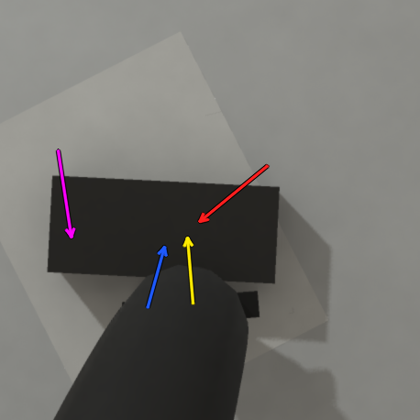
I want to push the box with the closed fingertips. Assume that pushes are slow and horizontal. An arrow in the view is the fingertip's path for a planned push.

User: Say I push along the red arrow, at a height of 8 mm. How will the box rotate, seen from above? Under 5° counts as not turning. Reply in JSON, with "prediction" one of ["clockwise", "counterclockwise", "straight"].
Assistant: {"prediction": "clockwise"}
